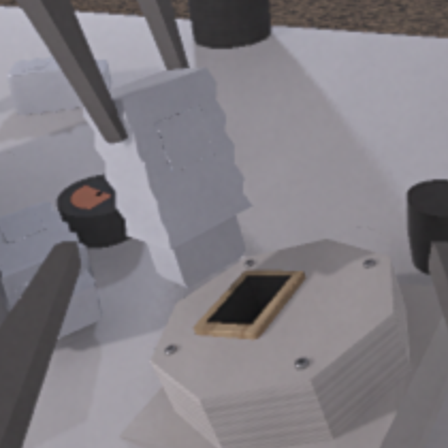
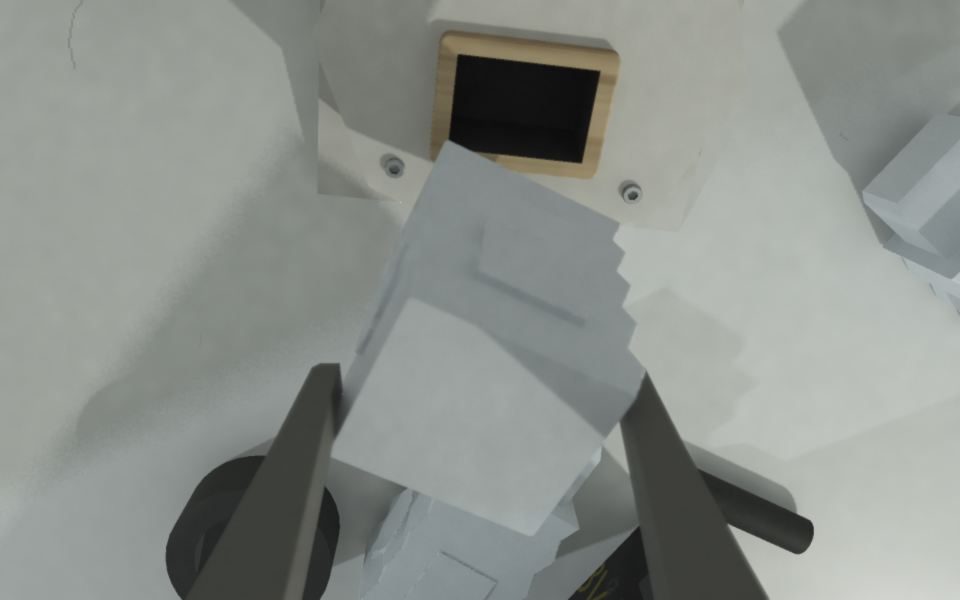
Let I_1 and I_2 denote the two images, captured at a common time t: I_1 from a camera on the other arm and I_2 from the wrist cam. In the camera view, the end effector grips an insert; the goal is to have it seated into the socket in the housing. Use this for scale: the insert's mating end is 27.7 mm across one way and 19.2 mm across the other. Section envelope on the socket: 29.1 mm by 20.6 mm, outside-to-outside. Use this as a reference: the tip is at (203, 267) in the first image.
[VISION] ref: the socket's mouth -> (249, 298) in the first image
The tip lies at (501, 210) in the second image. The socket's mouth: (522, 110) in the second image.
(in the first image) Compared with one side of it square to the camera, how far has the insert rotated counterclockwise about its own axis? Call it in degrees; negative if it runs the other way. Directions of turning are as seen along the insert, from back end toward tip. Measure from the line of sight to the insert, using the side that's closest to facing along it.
27

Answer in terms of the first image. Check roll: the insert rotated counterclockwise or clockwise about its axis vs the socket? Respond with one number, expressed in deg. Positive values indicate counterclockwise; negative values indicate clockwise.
-19

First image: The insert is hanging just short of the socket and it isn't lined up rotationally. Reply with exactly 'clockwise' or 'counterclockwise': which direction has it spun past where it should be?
clockwise

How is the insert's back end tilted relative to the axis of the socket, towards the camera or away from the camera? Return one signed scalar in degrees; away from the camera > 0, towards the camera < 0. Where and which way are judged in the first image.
2

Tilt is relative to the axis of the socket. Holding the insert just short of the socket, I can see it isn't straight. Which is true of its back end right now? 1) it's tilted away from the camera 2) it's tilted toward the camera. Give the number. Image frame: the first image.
1

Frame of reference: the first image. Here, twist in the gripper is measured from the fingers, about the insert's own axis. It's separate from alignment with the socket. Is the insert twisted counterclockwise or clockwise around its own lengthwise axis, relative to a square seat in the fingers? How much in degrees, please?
clockwise, 25°

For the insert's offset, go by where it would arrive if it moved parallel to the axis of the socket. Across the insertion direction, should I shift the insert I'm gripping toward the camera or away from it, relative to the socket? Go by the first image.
I should shift it toward the camera.

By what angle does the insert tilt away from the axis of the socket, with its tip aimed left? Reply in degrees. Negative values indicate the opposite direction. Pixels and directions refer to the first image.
5

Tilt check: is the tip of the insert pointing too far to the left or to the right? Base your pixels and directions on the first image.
left

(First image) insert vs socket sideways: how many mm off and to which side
10.7 mm, left

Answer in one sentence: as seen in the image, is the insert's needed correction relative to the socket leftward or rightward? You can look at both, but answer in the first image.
Its needed correction is rightward.

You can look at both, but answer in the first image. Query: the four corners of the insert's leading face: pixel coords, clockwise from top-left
(164, 278), (217, 248), (243, 256), (188, 288)

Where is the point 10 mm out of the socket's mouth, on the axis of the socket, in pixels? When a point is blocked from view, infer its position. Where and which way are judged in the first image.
(239, 275)

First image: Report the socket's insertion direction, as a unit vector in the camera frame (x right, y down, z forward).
[0.33, 0.88, 0.35]

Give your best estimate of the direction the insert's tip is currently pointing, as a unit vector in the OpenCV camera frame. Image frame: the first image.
[0.26, 0.91, 0.31]

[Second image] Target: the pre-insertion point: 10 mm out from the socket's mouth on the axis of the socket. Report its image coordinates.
(524, 129)

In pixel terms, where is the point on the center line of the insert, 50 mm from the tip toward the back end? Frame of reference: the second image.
(485, 346)

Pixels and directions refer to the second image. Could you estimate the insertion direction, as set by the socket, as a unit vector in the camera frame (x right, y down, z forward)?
[0.00, -0.55, 0.83]

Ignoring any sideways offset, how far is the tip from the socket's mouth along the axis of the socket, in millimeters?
11.8 mm

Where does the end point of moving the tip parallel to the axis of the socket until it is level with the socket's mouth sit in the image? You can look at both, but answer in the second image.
(500, 185)

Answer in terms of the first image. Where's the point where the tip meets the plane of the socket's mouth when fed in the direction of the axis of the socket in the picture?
(215, 293)

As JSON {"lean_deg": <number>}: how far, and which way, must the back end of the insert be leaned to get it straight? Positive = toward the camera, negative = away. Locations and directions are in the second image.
{"lean_deg": -3}

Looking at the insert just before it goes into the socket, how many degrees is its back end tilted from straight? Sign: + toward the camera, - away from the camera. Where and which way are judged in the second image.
+3°
